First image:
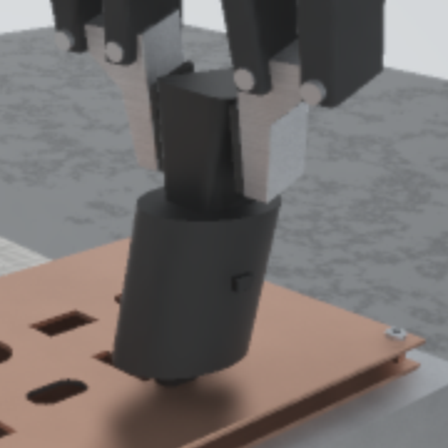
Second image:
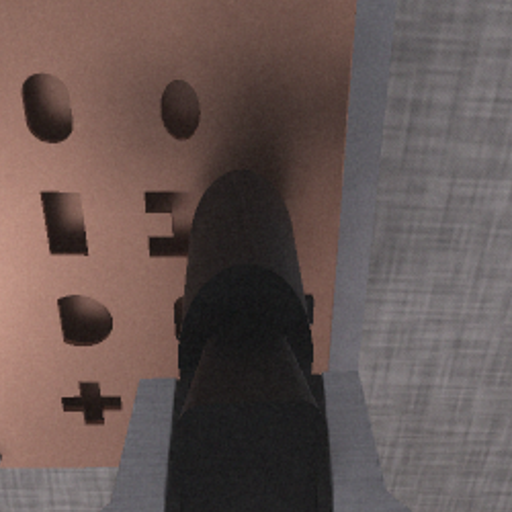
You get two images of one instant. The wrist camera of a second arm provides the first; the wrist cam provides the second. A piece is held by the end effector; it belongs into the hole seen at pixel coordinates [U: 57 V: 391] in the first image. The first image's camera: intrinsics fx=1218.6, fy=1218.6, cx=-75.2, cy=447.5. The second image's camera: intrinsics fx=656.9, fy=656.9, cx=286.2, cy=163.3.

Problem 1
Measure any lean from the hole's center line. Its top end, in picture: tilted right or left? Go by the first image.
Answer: right
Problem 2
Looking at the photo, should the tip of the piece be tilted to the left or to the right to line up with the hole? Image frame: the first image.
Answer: To the right.
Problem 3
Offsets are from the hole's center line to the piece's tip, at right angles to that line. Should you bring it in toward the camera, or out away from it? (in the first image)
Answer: In toward the camera
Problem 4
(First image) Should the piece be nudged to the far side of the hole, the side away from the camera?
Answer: No
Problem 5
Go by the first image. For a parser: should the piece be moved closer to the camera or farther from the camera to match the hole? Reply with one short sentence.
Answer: It should be moved closer to the camera.
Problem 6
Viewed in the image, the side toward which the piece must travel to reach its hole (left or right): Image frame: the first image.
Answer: Left
